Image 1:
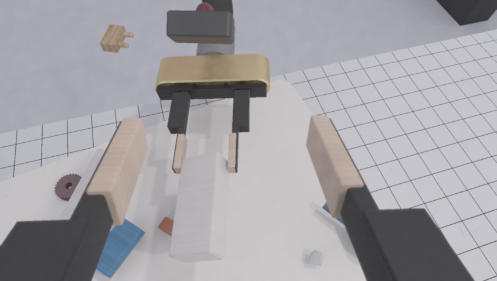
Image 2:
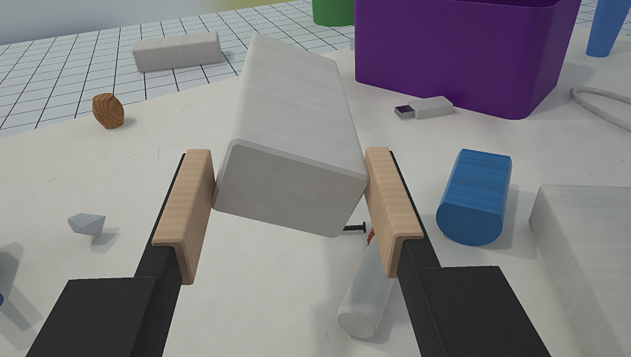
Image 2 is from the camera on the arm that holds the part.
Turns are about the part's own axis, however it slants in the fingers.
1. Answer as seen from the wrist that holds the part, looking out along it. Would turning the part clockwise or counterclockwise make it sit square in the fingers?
counterclockwise
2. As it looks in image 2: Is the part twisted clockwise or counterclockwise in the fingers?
clockwise
